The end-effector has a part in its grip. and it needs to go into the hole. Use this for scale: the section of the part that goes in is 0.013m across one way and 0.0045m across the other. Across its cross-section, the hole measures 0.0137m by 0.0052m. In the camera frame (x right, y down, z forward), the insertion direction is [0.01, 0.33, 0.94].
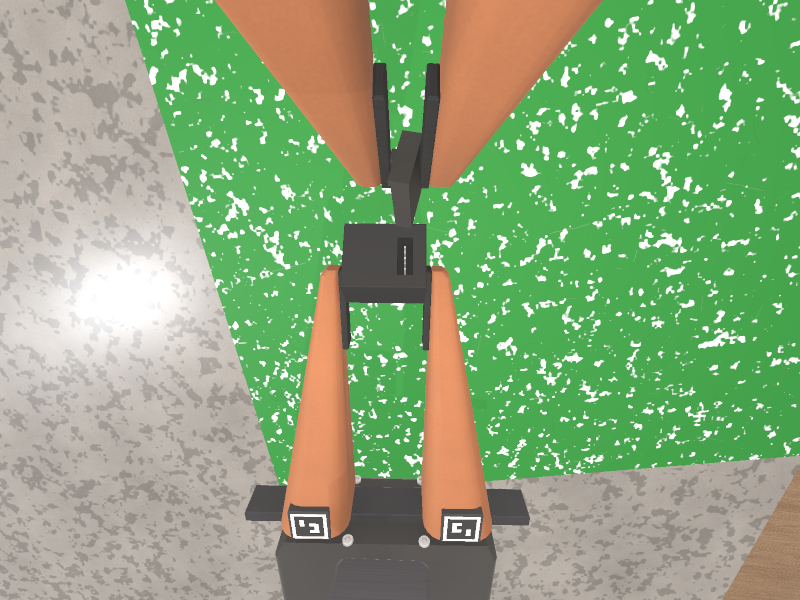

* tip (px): [408, 207]
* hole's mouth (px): [405, 255]
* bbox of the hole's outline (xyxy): [396, 237, 412, 274]
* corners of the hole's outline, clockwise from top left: [397, 237], [412, 237], [412, 274], [396, 274]
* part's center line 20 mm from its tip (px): [405, 160]
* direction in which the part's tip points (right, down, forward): [0.06, 0.33, 0.94]
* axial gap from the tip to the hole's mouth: 22.4 mm
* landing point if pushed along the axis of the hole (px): [407, 244]
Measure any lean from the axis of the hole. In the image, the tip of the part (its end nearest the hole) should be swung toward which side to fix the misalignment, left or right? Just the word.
left
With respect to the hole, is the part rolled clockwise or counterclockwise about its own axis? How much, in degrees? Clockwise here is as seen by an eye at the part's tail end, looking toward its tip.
clockwise, 13°
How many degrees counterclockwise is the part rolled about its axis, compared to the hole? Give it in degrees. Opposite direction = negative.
-13
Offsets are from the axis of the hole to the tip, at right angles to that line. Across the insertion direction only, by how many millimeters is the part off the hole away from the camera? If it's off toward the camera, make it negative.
+4.3 mm
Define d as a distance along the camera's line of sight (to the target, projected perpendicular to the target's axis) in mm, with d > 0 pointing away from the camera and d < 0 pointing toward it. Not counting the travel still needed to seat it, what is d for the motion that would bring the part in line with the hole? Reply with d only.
-4.3
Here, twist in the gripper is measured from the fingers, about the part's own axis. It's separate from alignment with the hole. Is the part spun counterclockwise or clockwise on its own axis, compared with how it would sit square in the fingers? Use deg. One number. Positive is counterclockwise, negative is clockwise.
-13
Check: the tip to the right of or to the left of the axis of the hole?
right
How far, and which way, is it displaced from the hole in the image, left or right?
0.9 mm right
